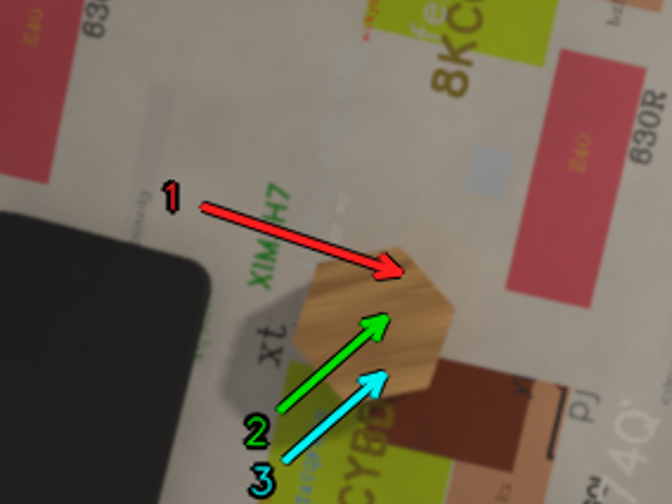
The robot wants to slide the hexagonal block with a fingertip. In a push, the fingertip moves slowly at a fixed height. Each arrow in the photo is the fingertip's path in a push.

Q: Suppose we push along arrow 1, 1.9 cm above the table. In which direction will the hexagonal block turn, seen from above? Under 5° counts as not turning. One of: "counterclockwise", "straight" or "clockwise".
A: clockwise

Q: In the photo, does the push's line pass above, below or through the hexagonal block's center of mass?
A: Above it
